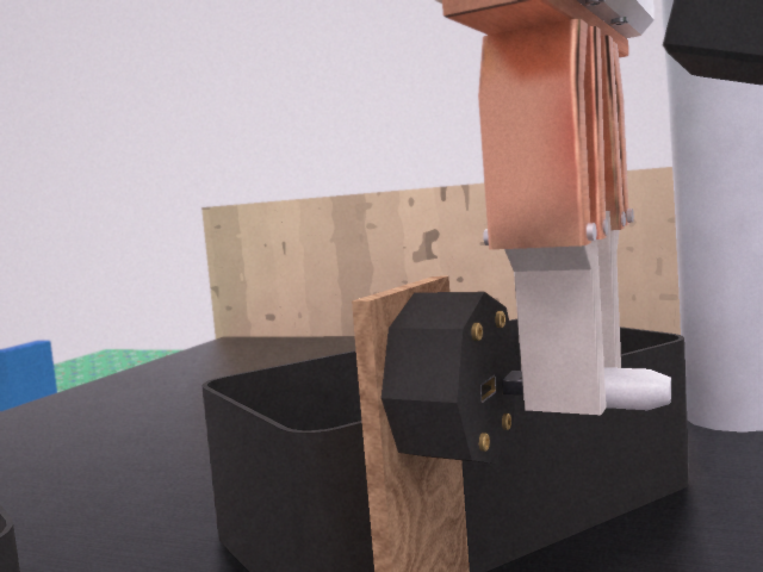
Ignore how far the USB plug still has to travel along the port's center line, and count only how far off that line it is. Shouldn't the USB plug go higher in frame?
No
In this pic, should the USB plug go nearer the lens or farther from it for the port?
Nearer
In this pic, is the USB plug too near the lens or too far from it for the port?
Too far
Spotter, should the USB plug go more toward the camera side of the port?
Yes
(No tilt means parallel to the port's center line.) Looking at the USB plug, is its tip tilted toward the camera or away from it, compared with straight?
toward
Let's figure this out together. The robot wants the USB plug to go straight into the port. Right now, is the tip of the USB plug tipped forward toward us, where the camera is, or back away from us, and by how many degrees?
Forward toward us, 4.4 degrees.
